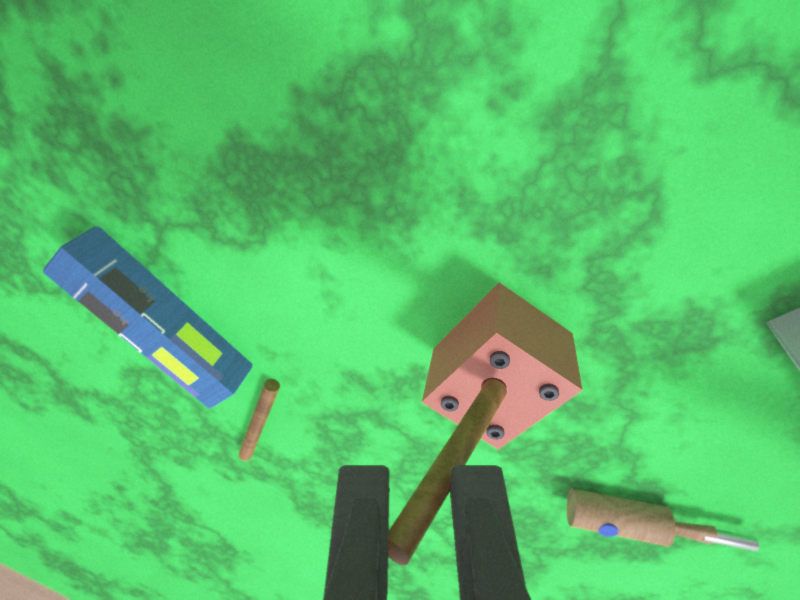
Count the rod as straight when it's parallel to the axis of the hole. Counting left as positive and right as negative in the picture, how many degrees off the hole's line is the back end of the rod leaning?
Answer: 19°

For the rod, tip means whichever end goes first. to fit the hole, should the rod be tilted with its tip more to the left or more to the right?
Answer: left

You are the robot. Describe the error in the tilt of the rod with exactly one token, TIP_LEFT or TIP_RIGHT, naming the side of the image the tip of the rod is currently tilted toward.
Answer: TIP_RIGHT

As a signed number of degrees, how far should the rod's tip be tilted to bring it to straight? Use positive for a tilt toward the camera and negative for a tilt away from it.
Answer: +4°

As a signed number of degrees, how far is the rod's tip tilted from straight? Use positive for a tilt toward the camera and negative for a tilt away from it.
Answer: -4°

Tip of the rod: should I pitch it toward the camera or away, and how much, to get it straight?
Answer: Toward, 4°

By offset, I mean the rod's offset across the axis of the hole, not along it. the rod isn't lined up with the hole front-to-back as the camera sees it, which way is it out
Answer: forward, toward the camera

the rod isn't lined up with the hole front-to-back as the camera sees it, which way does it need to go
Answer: back, away from the camera
